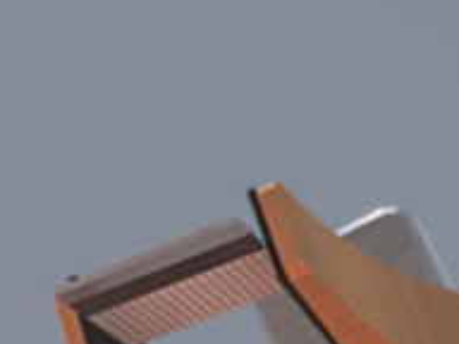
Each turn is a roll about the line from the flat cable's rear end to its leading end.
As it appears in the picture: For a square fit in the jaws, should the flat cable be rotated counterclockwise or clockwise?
Counterclockwise
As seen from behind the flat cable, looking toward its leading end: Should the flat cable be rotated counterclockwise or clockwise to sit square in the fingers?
Clockwise
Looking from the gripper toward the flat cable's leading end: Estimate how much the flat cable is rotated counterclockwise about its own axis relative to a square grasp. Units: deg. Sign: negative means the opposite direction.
5
